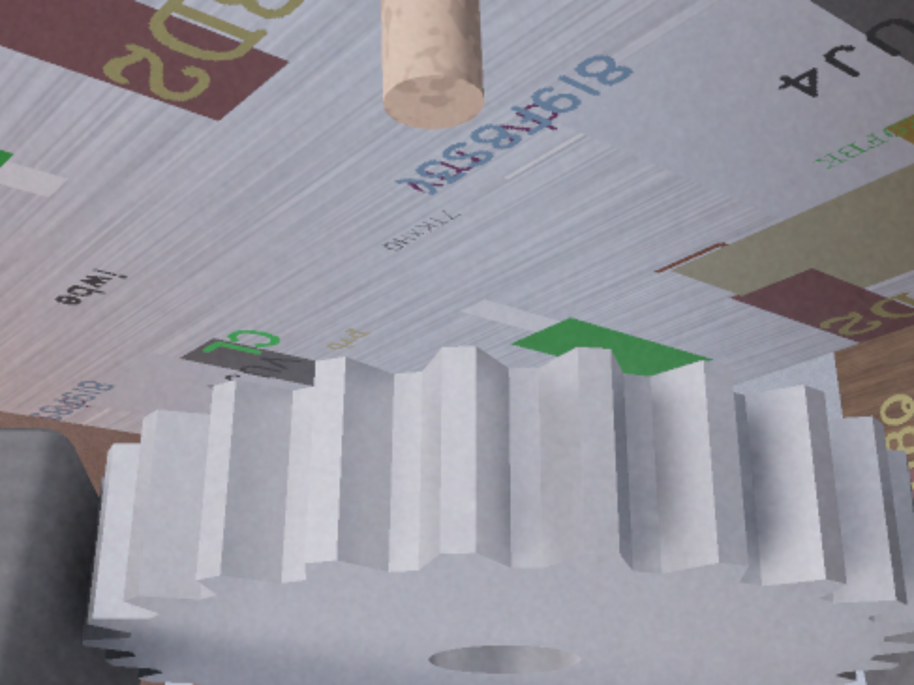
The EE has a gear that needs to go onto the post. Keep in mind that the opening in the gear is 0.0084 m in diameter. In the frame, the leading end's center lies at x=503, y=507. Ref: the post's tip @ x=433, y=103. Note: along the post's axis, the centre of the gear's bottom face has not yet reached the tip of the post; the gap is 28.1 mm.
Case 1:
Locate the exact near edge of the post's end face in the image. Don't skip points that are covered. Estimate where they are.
x=431, y=75

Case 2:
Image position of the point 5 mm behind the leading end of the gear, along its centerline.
x=503, y=592

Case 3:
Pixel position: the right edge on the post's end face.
x=484, y=101

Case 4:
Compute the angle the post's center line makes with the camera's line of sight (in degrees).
58.7°

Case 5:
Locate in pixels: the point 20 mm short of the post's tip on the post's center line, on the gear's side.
x=443, y=388

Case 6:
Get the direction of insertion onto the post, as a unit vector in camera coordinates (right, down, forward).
[-0.04, -0.95, 0.32]

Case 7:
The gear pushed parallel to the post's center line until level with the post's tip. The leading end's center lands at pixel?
x=482, y=83

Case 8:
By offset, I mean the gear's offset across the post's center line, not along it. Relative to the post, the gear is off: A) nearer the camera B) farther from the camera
A

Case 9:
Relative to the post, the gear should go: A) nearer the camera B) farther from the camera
B

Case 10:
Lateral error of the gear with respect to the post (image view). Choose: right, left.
Right

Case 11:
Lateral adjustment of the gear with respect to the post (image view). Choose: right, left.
Left

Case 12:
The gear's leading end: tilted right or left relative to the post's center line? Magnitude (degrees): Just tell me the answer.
Right, 2.3°

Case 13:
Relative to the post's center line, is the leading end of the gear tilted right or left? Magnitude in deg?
Right, 2.3°

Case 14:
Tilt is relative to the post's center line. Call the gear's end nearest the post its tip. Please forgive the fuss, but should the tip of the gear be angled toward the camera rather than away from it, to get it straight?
Yes

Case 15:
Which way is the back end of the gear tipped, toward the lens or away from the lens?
Toward the lens
